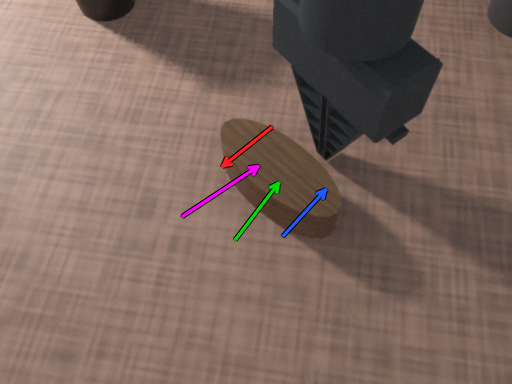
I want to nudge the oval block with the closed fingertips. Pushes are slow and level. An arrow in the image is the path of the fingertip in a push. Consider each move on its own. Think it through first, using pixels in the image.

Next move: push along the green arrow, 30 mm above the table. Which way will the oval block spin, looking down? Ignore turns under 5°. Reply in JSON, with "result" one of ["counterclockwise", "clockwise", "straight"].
Center of mass: (277, 177)
Path: (235, 239) to (278, 183)
Looking along the push, its line passes 7 mm right of the center of mass.
Pushing on the right turns it counterclockwise.
Answer: {"result": "counterclockwise"}

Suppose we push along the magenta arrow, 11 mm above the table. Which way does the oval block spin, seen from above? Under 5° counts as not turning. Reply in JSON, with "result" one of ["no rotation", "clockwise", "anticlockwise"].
Center of mass: (277, 177)
Path: (182, 216) to (257, 166)
Looking along the push, its line passes 20 mm left of the center of mass.
Pushing on the left turns it clockwise.
Answer: {"result": "clockwise"}
